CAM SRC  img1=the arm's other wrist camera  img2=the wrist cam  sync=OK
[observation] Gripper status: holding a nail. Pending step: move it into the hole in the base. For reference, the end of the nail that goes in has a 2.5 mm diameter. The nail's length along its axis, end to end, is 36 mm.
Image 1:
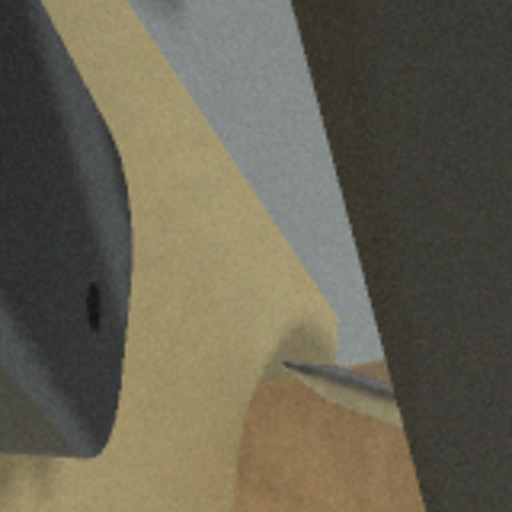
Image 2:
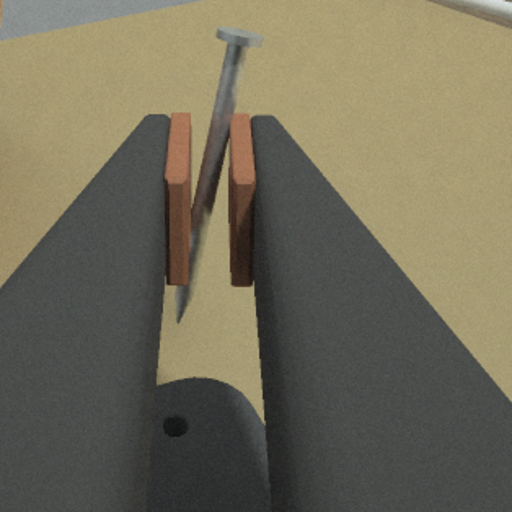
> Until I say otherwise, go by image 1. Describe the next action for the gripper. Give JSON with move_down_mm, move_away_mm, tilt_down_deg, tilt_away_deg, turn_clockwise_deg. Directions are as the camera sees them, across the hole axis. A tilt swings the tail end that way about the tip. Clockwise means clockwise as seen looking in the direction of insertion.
{"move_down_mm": -2.8, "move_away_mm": -2.4, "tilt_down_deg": -16, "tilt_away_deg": 1, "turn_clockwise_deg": 0}
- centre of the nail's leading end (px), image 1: (282, 364)
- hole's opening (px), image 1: (95, 307)
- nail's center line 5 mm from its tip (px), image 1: (352, 389)
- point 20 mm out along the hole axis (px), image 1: (396, 326)
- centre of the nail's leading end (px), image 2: (177, 322)
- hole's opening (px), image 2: (175, 425)
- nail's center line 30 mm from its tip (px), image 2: (229, 82)
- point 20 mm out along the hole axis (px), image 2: (173, 285)
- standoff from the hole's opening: 12.0 mm
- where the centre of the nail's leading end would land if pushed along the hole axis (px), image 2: (178, 401)
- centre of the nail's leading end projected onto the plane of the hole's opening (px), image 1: (107, 353)
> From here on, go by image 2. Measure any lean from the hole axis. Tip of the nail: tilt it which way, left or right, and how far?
12° to the right
